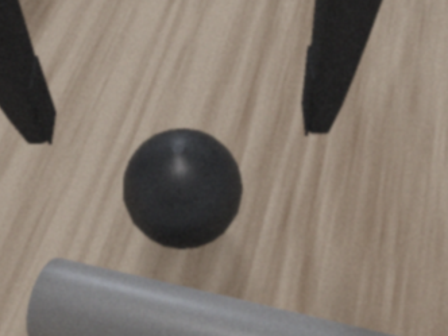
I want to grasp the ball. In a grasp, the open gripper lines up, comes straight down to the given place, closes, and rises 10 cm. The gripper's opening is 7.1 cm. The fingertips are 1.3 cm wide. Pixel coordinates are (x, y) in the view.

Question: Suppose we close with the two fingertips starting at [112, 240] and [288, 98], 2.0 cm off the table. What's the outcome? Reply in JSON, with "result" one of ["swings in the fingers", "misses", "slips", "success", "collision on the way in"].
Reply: {"result": "success"}
